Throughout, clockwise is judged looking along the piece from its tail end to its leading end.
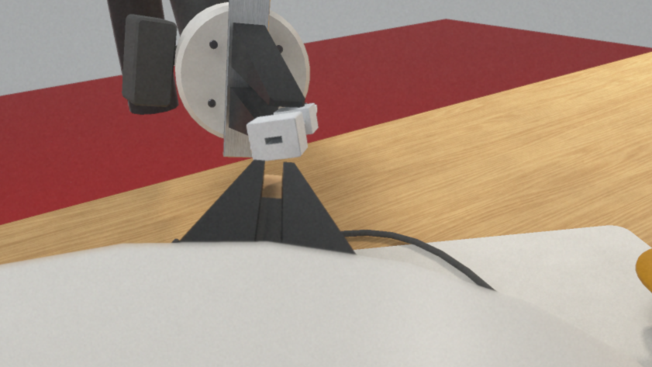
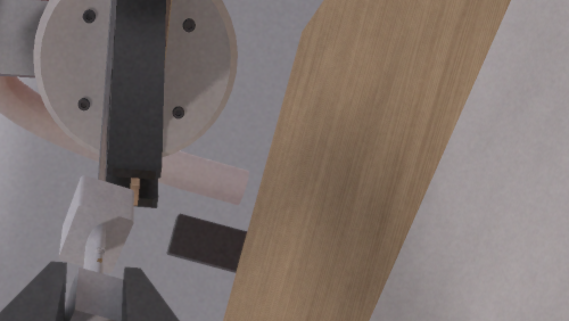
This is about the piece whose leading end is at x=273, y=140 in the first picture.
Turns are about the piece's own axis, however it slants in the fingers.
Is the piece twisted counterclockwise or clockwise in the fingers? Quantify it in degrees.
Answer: 15 degrees clockwise
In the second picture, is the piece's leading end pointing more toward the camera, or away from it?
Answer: away
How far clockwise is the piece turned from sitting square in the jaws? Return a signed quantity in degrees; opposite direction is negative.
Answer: 15
